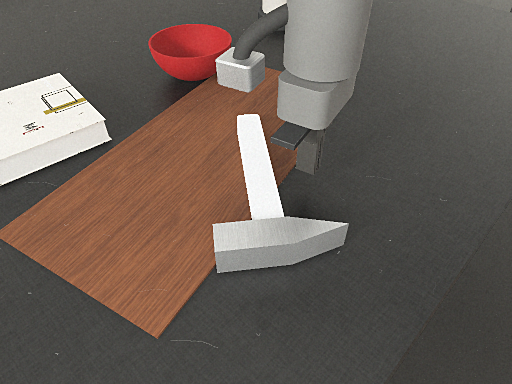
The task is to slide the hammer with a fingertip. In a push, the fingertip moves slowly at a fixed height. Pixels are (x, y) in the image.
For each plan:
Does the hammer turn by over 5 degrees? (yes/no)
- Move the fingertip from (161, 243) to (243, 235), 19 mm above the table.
no
